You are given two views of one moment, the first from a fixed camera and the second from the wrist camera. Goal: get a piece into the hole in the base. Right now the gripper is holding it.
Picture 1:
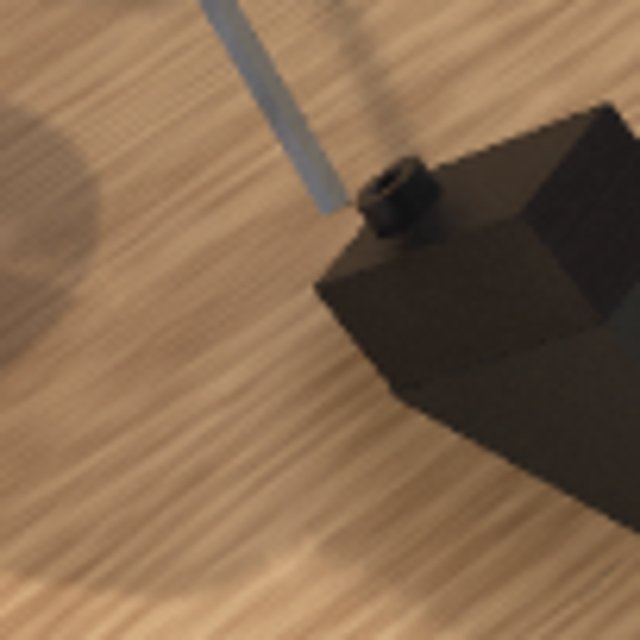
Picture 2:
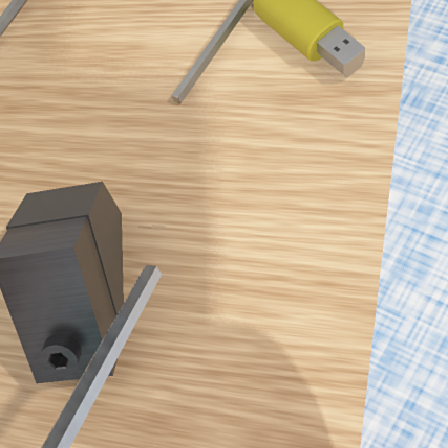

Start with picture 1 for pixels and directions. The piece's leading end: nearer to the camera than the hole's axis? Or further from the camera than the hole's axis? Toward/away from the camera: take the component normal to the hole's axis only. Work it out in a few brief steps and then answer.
Picture 1: tip at [338, 209], hole at [386, 181]
Picture 2: tip at [152, 272], hole at [58, 361]
Let g be the gap along the axis, d the offset away from picture 1's camera, and s the offset to the right in picture 1
s ≈ -6.4 mm
In picture 1 it looks 0.9 mm out along the axis: 0.97 g + 0.26 d = 0.9
In picture 2 it looks -24.1 mm out along the axis: 0.64 g + 0.76 d - 0.1 s = -24.1
Solving: g = 12.5 mm, d = -43.1 mm
Final answer: Nearer
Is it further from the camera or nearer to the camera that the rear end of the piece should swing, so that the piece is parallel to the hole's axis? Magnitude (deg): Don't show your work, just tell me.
Nearer, 7 degrees
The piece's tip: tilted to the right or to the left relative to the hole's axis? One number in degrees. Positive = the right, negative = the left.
-8
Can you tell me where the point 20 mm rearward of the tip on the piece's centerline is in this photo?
[249, 55]
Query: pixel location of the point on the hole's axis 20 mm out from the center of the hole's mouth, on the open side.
[286, 53]
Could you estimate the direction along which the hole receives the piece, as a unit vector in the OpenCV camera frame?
[0.61, 0.74, 0.28]
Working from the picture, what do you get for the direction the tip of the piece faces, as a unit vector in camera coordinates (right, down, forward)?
[0.51, 0.84, 0.18]
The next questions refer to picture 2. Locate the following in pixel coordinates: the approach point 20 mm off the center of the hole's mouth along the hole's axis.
[39, 412]
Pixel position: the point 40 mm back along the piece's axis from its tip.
[84, 394]
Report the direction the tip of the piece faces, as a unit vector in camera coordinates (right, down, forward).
[0.29, -0.56, 0.78]
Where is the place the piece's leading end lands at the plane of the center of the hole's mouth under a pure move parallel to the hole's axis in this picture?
[158, 244]
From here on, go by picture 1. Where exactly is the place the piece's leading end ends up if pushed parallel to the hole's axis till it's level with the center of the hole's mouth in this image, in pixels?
[404, 293]
